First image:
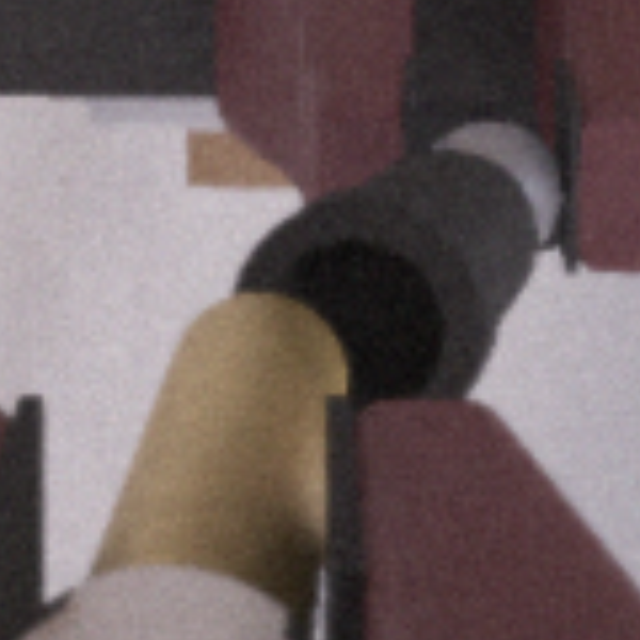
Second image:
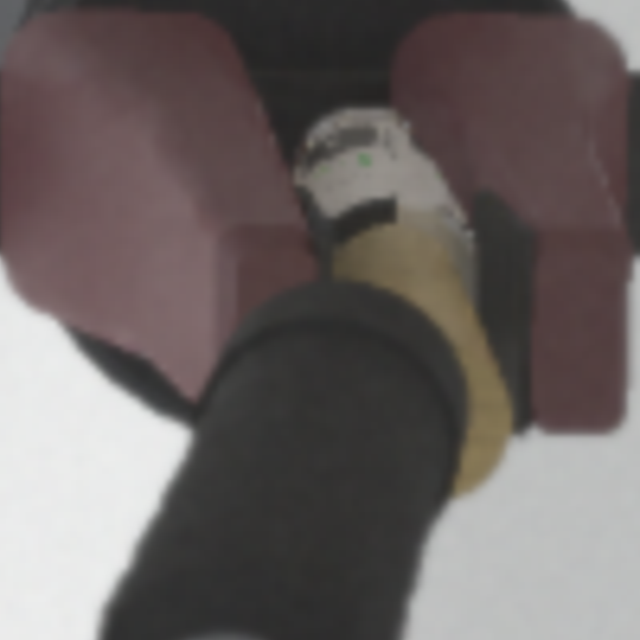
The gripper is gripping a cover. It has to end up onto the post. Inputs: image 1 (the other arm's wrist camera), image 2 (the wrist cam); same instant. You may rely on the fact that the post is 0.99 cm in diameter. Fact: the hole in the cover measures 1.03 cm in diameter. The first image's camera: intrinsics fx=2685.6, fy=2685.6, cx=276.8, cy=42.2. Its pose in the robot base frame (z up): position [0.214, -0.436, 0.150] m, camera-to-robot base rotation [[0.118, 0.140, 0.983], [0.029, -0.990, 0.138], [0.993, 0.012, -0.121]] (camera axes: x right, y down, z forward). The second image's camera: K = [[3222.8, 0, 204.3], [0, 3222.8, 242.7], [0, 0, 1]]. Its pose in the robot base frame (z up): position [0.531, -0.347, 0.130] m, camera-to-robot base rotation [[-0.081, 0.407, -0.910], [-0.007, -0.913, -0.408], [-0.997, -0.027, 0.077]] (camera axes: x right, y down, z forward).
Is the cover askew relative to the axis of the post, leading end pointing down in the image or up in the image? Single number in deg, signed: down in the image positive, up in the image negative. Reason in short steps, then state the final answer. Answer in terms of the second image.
Leading end at [340, 404]
30 mm back along its center line: [277, 572]
If it were straight, that would be at [355, 521]
The difference has a component of 53.2 px down in the image
At about 20.36 px/mm, that's 53.2 / 20.36 = 2.6 mm
Its back end leans asin(2.6 / 30) = 5° that way, so its leading end points up in the image
Final answer: -5
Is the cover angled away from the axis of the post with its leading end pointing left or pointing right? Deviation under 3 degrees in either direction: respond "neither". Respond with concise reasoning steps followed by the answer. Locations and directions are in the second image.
Leading end at [340, 404]
30 mm back along its center line: [277, 572]
If it were straight, that would be at [355, 521]
The difference has a component of 78.0 px left
At about 20.84 px/mm, that's 78.0 / 20.84 = 3.7 mm
Its back end leans asin(3.7 / 30) = 7° that way, so its leading end points right
Final answer: Right
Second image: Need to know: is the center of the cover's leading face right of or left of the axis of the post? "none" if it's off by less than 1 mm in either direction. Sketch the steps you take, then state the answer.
Leading end at [340, 404], post at [427, 422]
Gap along the axis ≈ 4.3 mm
Pushed straight on, it lands at [339, 390]
Its miss has a component of 88.5 px left
Scale that way ≈ 17.12 px/mm
Offset = 88.5 / 17.12 = 5.2 mm
Final answer: Left
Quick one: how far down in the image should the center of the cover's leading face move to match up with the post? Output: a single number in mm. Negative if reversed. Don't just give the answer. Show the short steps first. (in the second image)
Leading end at [340, 404], post at [427, 422]
Gap along the axis ≈ 4.3 mm
Pushed straight on, it lands at [339, 390]
Its miss has a component of 31.9 px up in the image
Scale that way ≈ 16.83 px/mm
Offset = 31.9 / 16.83 = 1.9 mm
Final answer: 1.9
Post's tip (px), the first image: [258, 379]
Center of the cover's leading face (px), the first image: [354, 329]
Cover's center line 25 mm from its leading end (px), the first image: [413, 270]
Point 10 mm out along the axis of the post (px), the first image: [269, 334]
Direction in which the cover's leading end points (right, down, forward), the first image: [-0.18, 0.05, -0.98]
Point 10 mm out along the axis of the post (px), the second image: [436, 457]
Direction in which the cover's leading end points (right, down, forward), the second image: [0.14, -0.22, 0.96]
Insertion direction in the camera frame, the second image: [0.02, -0.14, 0.99]
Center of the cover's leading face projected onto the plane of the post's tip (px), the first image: [352, 348]
